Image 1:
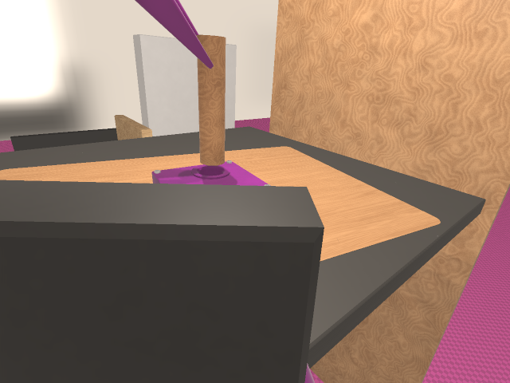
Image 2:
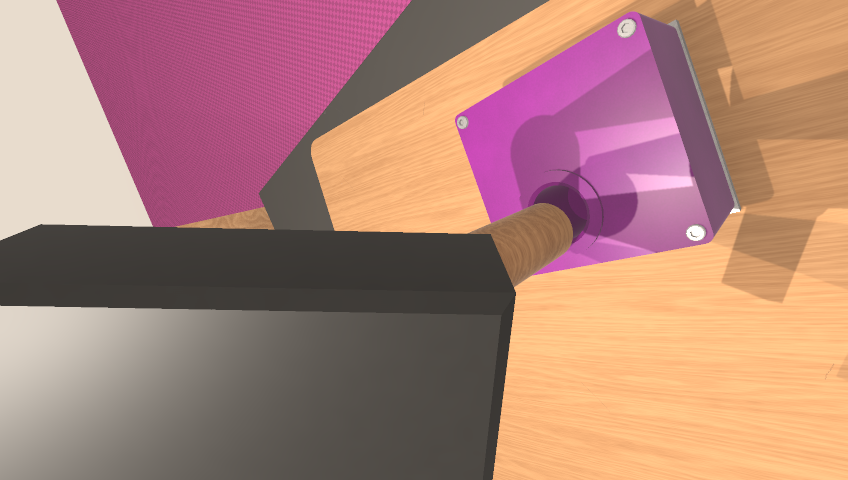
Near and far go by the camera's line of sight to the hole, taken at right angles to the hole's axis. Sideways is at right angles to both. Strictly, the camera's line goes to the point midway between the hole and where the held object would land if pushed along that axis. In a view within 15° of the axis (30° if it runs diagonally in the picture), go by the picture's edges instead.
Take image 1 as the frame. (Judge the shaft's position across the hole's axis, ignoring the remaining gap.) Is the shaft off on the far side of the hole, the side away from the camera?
Yes
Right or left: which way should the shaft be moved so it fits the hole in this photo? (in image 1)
left
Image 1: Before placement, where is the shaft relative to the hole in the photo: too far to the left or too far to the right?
It's too far to the right.
